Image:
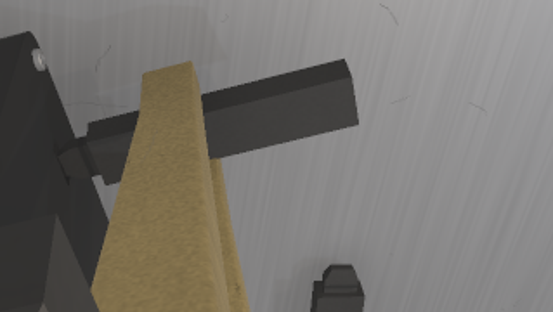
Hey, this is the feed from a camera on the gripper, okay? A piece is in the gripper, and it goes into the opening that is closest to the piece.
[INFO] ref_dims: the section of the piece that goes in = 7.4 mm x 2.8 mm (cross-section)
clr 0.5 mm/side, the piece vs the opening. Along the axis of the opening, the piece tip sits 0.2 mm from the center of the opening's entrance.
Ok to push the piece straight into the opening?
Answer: No. Turn the piece 7.1° clockwise, as seen from its rear end. Then slide it straight in.
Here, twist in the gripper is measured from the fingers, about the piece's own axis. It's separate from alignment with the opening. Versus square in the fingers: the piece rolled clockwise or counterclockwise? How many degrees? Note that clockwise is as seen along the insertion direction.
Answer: 7.1° counterclockwise
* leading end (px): (62, 162)
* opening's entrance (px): (61, 162)
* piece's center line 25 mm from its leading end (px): (195, 130)
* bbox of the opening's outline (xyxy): [53, 138, 70, 187]
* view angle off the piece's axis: 75.3°
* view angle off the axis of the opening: 75.2°
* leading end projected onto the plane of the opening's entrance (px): (62, 163)
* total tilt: 0.0°
